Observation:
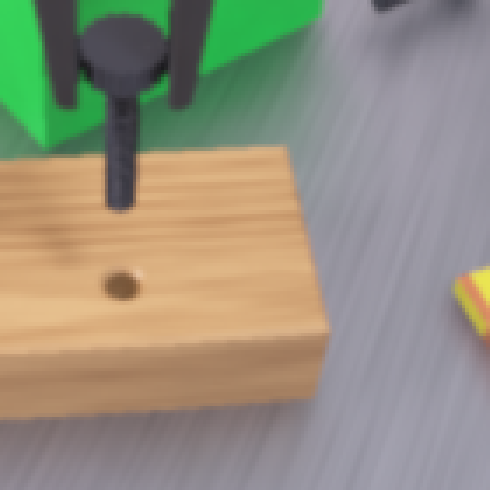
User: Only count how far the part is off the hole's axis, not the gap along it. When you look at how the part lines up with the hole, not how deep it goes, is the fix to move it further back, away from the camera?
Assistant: Yes

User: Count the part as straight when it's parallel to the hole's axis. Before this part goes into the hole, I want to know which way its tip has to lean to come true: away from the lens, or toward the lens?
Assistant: Toward the lens

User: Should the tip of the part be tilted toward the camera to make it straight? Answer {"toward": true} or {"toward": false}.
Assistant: {"toward": true}
